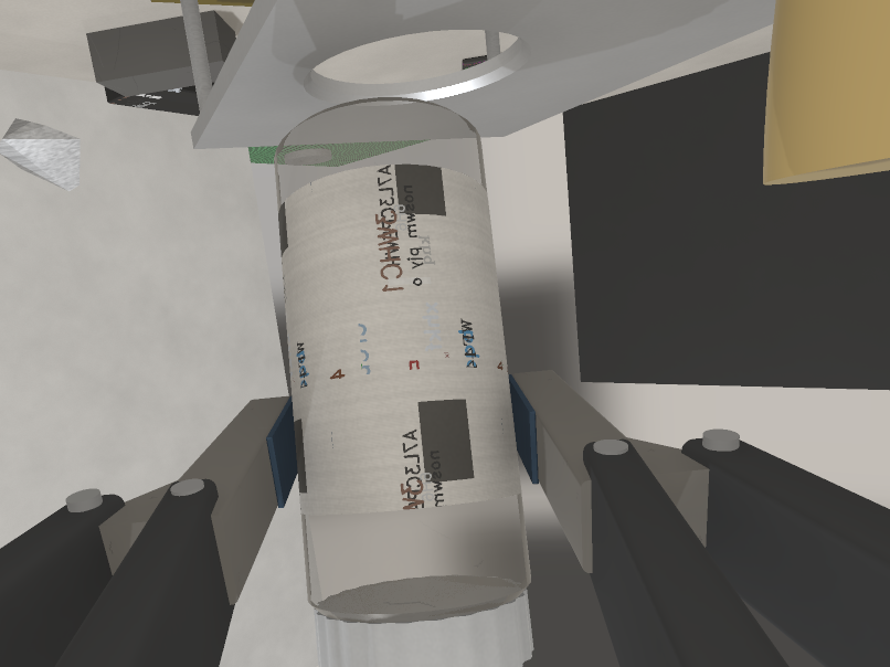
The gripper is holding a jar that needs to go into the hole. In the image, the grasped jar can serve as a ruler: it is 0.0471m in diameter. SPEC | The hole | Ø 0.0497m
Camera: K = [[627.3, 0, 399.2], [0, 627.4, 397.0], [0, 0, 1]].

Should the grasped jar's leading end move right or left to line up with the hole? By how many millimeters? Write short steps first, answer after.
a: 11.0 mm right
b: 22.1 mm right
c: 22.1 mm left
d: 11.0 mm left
Leading end at (377,152), hole at (416,73)
Gap along the axis ≈ 17.9 mm
Pushed straight in, it lands at (367,68)
Its miss has a component of 48.0 px left
Scale that way ≈ 4.35 px/mm
Offset = 48.0 / 4.35 = 11.0 mm
So: a

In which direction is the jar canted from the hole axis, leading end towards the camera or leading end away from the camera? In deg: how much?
18 degrees away

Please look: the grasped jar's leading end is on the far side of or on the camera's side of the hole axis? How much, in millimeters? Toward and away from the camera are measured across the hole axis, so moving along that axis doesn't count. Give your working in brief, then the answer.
Leading end at (377,152), hole at (416,73)
Gap along the axis ≈ 17.9 mm
Pushed straight in, it lands at (367,68)
Its miss has a component of 12.5 px towards the camera
Scale that way ≈ 1.32 px/mm
Offset = 12.5 / 1.32 = 9.5 mm
So: 9.5 mm to the camera's side

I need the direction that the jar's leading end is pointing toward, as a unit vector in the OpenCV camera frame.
[-0.09, -0.99, 0.11]

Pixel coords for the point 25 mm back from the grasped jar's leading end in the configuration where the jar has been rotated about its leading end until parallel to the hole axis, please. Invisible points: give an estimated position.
(391,263)
